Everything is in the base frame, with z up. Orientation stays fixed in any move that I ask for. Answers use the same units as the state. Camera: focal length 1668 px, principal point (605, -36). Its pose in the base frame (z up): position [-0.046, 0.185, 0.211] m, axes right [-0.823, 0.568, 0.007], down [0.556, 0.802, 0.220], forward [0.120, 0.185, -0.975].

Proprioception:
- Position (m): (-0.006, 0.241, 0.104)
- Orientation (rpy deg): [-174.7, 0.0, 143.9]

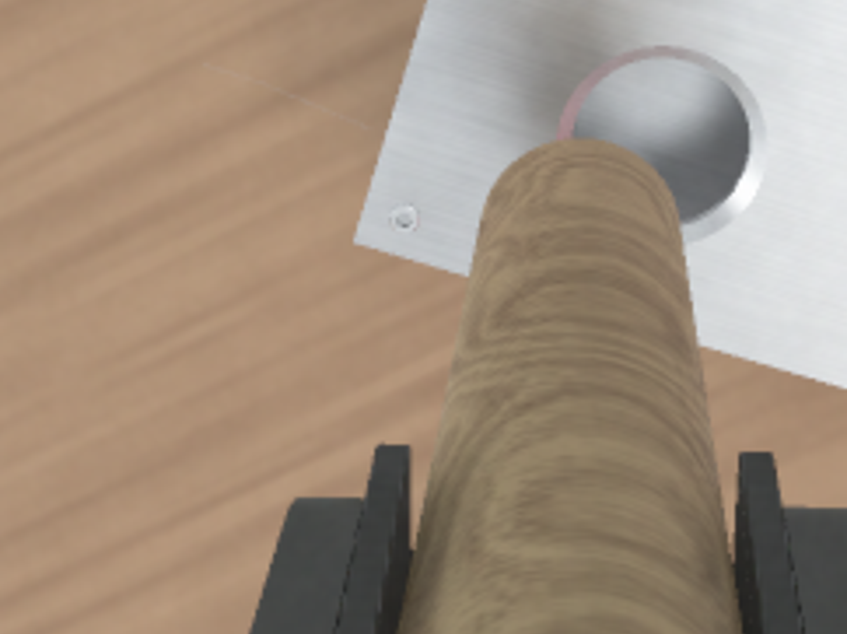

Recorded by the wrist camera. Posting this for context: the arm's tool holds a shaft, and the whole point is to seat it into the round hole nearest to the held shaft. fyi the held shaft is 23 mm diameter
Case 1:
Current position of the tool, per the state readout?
(-0.006, 0.241, 0.104)
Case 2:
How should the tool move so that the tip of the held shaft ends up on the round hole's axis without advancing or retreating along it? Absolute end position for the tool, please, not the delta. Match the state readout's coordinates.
(-0.015, 0.246, 0.104)
